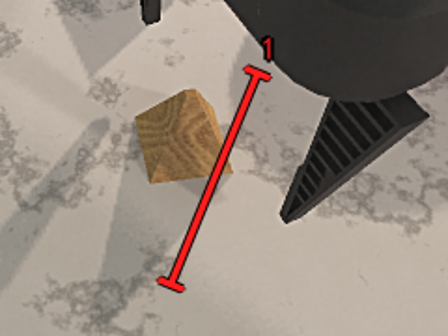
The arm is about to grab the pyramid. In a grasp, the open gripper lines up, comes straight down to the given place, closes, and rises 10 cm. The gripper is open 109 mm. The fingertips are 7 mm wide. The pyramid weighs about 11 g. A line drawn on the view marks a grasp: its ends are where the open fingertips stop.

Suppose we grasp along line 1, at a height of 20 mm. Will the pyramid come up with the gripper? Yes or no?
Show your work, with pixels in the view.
Open fingertips: (170, 284) and (257, 73)
Way in: clear.
Between the pads: nothing. They close 4 mm to the side of it.
Answer: No
